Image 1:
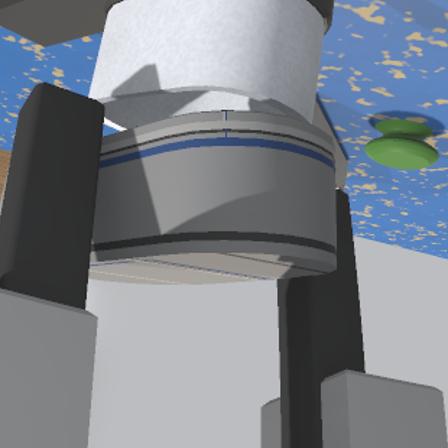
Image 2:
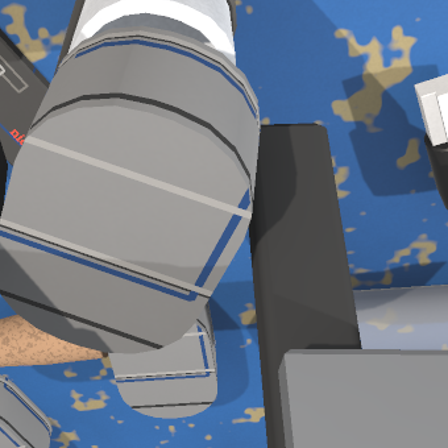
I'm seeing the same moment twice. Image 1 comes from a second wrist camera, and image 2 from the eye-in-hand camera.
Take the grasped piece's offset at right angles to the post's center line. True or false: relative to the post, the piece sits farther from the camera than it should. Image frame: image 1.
False

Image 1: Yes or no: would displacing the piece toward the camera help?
No

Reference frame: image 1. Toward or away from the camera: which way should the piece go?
Away from the camera

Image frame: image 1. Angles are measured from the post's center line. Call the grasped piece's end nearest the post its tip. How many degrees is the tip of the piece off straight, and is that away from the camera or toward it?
2°, away from the camera

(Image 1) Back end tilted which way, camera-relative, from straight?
Toward the camera.

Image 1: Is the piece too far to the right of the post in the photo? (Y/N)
Y

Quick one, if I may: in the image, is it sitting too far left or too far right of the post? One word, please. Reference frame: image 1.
right

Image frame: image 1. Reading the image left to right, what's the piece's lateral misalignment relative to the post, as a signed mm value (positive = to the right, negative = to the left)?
+0.9 mm

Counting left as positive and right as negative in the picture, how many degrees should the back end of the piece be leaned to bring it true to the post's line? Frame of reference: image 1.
9°
